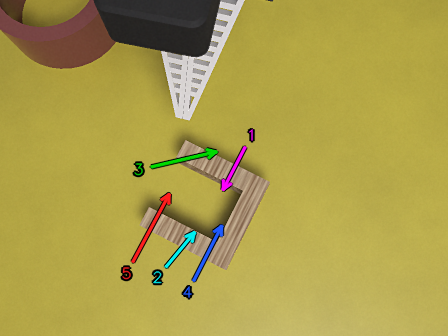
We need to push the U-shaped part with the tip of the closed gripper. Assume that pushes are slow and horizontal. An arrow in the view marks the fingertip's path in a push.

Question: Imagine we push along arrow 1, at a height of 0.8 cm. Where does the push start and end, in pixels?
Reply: From [244, 147] to [223, 189]

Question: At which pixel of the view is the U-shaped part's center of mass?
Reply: [213, 209]

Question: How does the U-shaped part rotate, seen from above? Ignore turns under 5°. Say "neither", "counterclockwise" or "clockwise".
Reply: neither
